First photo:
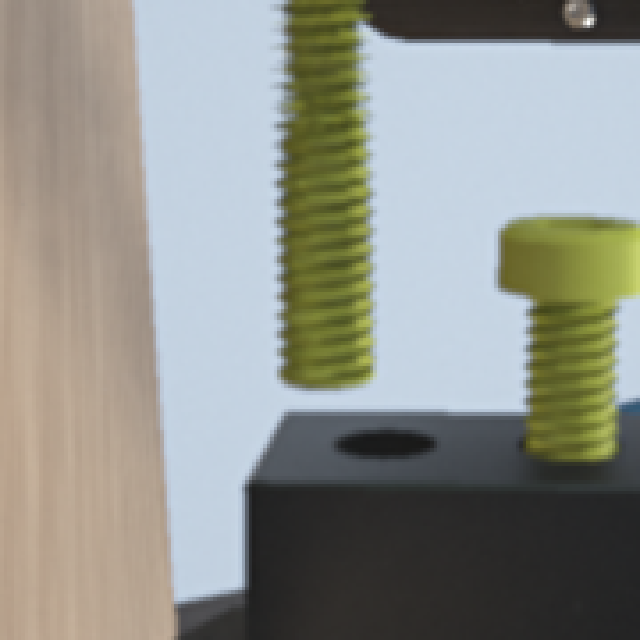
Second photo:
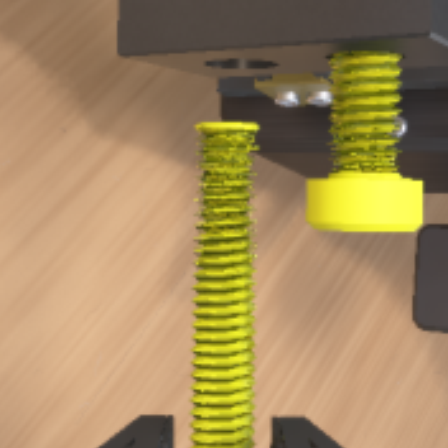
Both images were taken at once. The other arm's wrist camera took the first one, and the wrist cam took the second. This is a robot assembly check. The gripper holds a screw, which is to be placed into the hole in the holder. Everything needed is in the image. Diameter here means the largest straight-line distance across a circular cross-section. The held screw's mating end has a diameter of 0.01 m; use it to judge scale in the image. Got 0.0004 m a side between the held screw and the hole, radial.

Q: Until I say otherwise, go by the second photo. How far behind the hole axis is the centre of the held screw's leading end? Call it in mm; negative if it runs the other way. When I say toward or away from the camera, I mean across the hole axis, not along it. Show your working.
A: The second photo: leading end at x=226, y=124, hole at x=241, y=64
The first photo: leading end at x=327, y=379, hole at x=385, y=443
Let g be the gap along the axis, d the offset away from the second photo's camera, and s the offset to the right in the second photo
s ≈ -2.0 mm
In the second photo it looks 9.0 mm out along the axis: 0.99 g + 0.13 d = 9.0
In the first photo it looks -5.7 mm across the axis (right is positive): -0.55 d + 0.83 s = -5.7
Solving: g = 8.1 mm, d = 7.3 mm
So: 7.3
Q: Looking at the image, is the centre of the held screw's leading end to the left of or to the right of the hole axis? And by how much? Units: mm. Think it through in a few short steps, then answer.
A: Leading end at x=226, y=124, hole at x=241, y=64
Gap along the axis ≈ 8.1 mm
Pushed straight in, it lands at x=227, y=70
Its miss has a component of 13.5 px to the left
Scale that way ≈ 6.76 px/mm
Offset = 13.5 / 6.76 = 2.0 mm
So: 2.0 mm left
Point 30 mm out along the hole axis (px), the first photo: x=385, y=153
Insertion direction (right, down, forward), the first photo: [-0.01, 0.99, 0.15]
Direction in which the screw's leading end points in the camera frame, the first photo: [-0.01, 0.99, 0.16]
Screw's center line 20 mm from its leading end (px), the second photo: x=224, y=257
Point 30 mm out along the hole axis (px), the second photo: x=238, y=274
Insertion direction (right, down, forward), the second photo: [0.01, -1.00, 0.06]
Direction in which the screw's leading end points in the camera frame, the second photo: [0.01, -1.00, 0.05]
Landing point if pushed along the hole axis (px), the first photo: x=327, y=459
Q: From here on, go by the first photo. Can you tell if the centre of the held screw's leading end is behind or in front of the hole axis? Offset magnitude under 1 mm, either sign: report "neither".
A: In front
